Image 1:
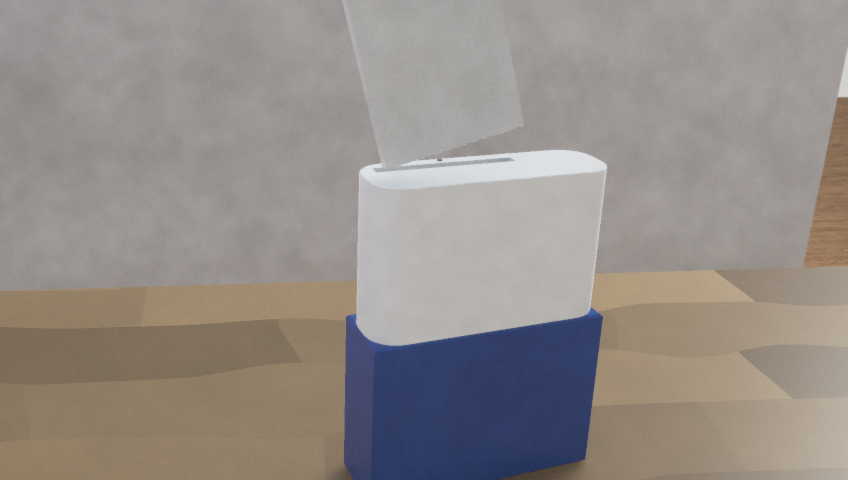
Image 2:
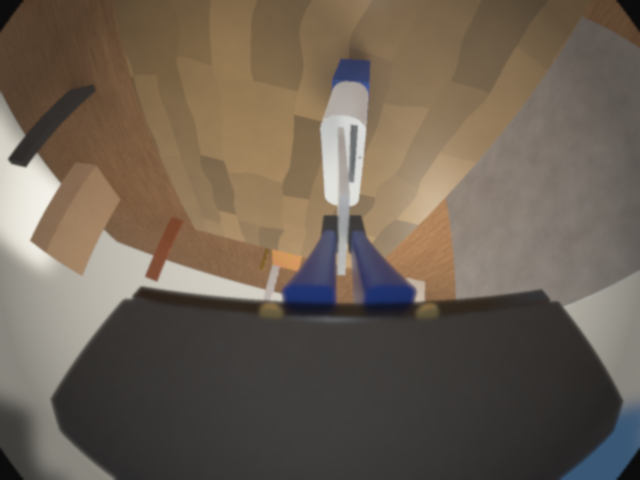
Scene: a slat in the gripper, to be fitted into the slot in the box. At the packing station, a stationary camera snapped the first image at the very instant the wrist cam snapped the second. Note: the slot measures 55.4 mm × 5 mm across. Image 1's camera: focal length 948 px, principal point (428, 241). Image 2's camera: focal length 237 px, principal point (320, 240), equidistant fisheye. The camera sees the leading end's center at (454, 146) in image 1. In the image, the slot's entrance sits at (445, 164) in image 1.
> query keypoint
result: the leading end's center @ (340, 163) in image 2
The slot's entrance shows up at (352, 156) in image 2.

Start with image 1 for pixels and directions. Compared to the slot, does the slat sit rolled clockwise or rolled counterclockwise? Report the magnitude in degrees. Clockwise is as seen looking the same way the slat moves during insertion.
Counterclockwise, 1°
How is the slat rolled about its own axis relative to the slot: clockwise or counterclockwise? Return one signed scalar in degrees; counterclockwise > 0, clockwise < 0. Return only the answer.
1
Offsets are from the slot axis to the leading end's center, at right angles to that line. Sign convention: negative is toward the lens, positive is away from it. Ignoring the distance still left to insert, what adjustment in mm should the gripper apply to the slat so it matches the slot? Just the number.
7.2
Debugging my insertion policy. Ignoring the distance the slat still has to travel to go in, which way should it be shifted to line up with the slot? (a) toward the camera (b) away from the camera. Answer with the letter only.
b
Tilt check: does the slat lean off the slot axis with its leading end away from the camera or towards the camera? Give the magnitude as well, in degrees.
Towards, 2°
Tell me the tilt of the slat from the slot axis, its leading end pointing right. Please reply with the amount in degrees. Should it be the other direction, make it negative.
15
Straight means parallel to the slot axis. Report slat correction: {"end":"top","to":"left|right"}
{"end":"top","to":"right"}
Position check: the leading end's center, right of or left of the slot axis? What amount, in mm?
Right, 2.9 mm
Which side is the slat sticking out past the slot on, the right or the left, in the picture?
right
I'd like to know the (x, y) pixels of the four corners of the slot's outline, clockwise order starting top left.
(371, 168), (509, 157), (516, 160), (376, 172)
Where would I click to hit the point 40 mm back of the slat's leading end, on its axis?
(430, 34)
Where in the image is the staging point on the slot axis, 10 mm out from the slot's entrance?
(447, 137)
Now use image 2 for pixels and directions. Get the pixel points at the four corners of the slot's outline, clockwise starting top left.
(350, 124), (358, 125), (354, 183), (348, 182)
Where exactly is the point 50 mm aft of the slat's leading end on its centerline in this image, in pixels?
(342, 209)
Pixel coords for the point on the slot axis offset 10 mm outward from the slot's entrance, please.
(351, 165)
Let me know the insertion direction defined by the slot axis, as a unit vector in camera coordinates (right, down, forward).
[0.18, -0.86, 0.48]
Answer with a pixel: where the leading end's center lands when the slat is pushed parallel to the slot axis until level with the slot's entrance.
(341, 155)
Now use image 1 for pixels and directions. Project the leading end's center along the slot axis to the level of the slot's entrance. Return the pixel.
(453, 170)
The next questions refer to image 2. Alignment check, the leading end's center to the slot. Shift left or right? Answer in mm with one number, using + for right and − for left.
7.8
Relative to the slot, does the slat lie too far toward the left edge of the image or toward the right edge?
It lies too far toward the left edge.
